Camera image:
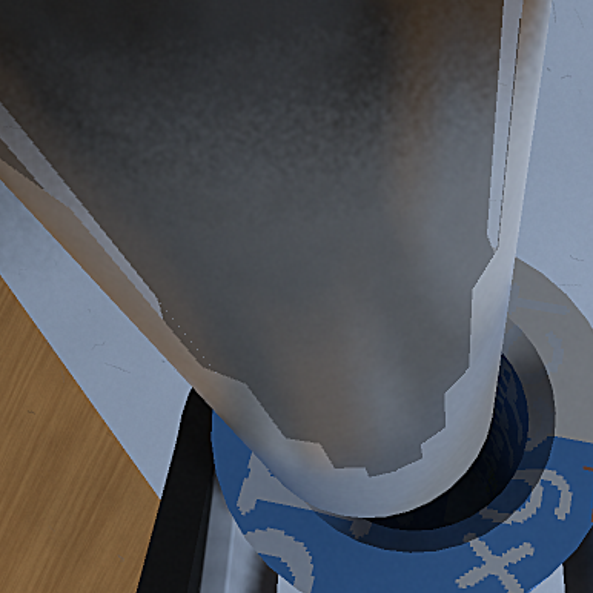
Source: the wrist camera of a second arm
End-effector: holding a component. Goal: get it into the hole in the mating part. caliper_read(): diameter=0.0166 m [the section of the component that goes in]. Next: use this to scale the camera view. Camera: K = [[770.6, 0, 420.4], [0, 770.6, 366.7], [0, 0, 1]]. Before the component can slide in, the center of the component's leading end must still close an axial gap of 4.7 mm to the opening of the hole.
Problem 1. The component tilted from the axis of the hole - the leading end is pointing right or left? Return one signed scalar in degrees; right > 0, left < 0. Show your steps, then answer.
Leading end at (372, 400)
30 mm back along its center line: (279, 98)
If it were straight, that would be at (298, 101)
The difference has a component of 17.5 px left
At about 30.9 px/mm, that's 17.5 / 30.9 = 0.6 mm
Its back end leans asin(0.6 / 30) = 1° that way, so its leading end points right
=> 1

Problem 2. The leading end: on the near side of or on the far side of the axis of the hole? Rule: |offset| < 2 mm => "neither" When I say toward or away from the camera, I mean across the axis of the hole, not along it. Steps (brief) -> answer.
Leading end at (372, 400), hole at (414, 409)
Gap along the axis ≈ 4.7 mm
Pushed straight in, it lands at (377, 420)
Its miss has a component of 3.9 px to the near side
Scale that way ≈ 12.79 px/mm
Offset = 3.9 / 12.79 = 0.3 mm
=> neither
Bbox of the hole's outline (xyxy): [300, 305, 531, 526]
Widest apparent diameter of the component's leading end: 217 px
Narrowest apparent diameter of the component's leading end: 202 px
